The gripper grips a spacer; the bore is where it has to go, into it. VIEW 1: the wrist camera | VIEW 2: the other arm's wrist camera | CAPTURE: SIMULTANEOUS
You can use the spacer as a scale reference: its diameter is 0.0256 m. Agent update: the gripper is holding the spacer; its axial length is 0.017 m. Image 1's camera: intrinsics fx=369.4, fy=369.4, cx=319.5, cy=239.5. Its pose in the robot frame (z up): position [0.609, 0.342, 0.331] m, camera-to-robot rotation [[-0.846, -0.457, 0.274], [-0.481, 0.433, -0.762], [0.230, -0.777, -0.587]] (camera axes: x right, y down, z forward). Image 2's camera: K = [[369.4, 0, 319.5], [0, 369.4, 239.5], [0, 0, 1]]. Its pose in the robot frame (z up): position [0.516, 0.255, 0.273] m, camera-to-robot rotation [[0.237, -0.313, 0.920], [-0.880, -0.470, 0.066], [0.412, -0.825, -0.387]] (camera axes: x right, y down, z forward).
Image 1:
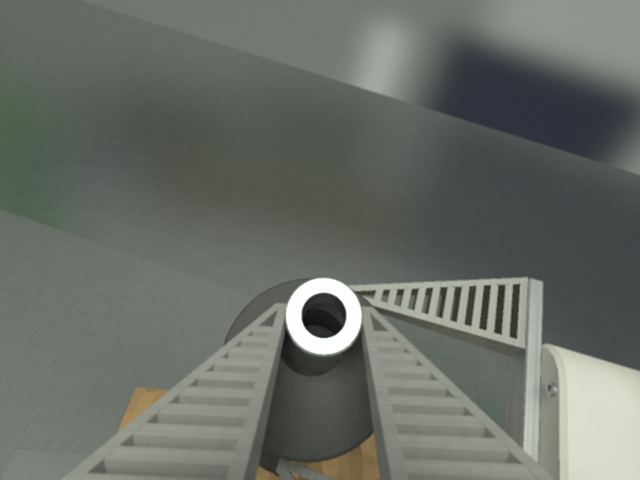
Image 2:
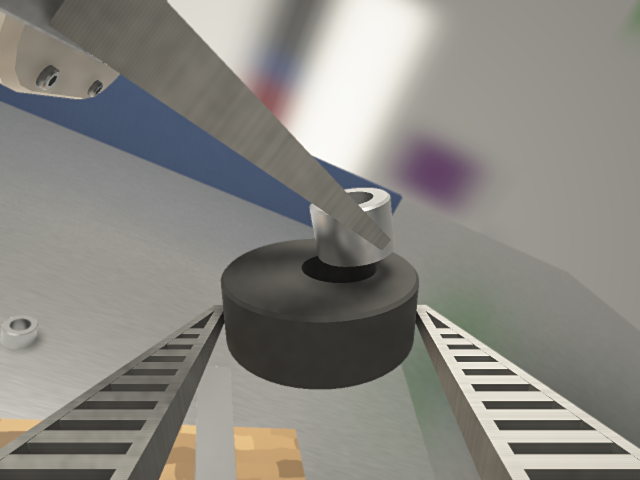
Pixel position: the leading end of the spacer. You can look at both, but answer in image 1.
(323, 323)
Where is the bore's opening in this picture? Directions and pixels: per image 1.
(312, 340)
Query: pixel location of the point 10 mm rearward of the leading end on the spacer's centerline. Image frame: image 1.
(323, 318)
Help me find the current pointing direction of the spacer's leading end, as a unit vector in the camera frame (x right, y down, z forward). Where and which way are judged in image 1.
[-0.01, 0.37, 0.93]
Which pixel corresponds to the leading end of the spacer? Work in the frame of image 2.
(355, 248)
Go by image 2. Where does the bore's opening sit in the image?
(338, 266)
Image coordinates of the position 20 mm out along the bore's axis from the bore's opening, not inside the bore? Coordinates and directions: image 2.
(339, 211)
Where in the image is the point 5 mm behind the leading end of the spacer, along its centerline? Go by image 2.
(353, 235)
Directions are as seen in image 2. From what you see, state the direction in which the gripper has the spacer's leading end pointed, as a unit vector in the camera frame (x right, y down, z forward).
[0.16, 0.91, 0.37]
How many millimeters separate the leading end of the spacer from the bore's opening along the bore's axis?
7.6 mm
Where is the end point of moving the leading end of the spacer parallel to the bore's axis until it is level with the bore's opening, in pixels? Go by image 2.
(355, 269)
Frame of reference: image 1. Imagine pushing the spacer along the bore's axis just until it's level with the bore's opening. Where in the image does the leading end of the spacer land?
(322, 329)
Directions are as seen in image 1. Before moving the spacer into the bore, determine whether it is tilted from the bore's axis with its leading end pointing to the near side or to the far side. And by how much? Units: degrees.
Far side, 10 deg
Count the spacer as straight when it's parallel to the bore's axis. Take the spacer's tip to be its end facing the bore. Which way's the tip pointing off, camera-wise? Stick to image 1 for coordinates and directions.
Away from the camera.
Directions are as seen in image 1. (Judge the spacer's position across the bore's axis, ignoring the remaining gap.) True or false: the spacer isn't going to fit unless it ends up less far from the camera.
True
